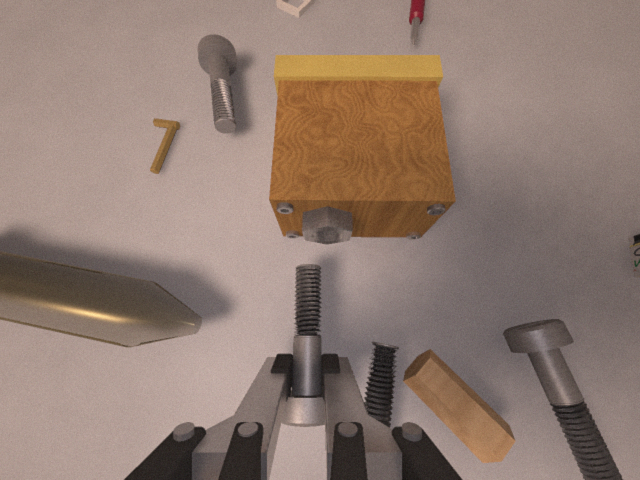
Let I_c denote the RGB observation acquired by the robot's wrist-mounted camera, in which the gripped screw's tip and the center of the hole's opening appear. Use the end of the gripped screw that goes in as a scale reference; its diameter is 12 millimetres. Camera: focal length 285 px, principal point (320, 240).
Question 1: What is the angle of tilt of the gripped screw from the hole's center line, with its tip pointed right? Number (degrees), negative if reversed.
-1

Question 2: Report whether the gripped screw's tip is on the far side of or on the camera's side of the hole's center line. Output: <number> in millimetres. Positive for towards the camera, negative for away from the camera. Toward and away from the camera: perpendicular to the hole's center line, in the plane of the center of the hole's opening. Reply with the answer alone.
-10.5

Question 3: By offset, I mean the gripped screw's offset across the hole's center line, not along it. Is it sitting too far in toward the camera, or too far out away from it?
Too far out away from it

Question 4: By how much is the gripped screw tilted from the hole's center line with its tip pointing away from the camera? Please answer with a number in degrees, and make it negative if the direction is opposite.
1
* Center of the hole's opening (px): (327, 236)
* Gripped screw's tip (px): (308, 267)
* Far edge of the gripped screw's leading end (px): (308, 270)
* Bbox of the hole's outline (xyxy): [311, 230, 342, 241]
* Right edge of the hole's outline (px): (342, 236)
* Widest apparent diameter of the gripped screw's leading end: 25 px
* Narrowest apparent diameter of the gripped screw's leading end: 7 px
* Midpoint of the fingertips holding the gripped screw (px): (307, 368)
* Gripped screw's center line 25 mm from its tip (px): (307, 324)
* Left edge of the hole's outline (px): (311, 236)
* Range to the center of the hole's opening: 12.2 cm
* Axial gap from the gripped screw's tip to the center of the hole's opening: 11.1 mm
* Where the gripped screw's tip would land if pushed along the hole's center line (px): (309, 243)
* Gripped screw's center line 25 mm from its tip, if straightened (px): (306, 324)
